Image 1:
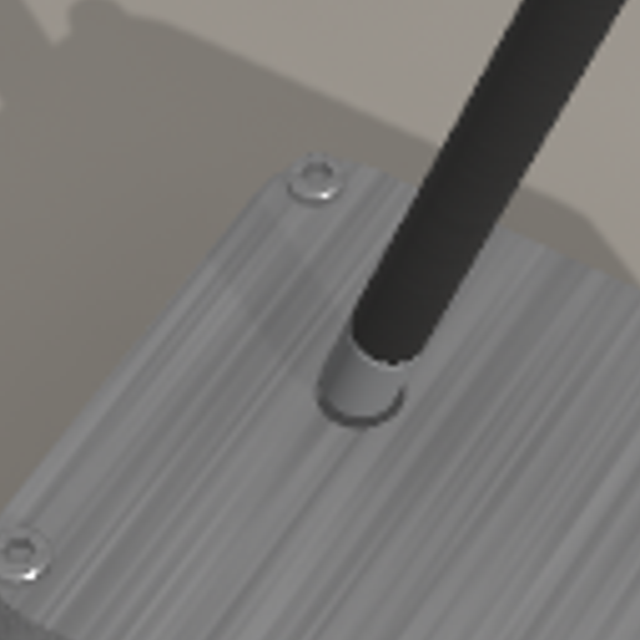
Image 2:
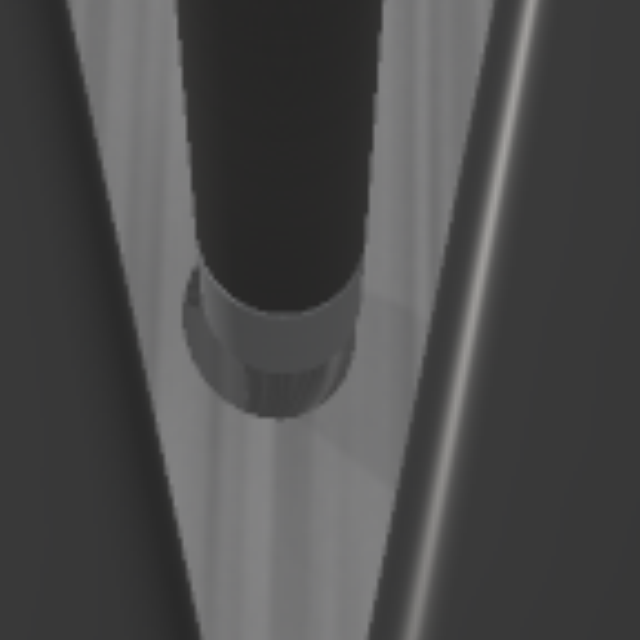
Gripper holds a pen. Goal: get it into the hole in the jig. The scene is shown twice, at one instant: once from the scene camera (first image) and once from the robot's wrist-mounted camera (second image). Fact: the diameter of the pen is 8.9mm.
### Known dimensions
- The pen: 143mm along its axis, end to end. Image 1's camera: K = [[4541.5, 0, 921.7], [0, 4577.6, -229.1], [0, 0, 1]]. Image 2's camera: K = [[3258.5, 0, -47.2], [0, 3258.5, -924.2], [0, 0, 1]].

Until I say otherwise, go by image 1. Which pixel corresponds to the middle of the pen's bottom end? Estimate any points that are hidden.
x=356, y=384

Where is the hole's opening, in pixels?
x=360, y=391

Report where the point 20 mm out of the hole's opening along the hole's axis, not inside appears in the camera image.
x=359, y=280

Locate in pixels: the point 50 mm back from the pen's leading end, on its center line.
x=476, y=173

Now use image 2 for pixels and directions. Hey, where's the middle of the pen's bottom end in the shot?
x=281, y=294

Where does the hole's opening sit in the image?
x=269, y=322

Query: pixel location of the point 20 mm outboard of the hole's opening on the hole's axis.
x=388, y=246

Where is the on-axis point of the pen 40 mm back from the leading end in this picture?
x=279, y=73

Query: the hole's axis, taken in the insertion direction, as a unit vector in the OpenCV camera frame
[-0.22, 0.51, 0.83]

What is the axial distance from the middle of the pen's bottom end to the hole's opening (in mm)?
2.5 mm

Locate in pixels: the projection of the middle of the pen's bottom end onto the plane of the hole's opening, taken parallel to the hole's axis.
x=267, y=303

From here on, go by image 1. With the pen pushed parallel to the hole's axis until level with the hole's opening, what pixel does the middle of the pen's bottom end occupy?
x=356, y=398

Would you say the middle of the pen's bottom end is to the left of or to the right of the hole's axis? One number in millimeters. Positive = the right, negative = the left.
-0.4

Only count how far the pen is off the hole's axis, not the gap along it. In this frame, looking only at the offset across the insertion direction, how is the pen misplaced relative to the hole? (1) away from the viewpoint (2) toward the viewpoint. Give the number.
2

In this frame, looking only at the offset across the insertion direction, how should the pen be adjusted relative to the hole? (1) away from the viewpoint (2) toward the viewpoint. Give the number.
1

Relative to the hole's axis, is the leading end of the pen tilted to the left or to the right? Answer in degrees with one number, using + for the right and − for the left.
-14

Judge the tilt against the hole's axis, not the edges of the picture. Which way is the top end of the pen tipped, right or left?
It's tipped right.

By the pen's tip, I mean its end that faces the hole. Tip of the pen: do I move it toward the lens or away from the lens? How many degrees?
Toward the lens, 11°

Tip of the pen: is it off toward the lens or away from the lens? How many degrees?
Away from the lens, 11°
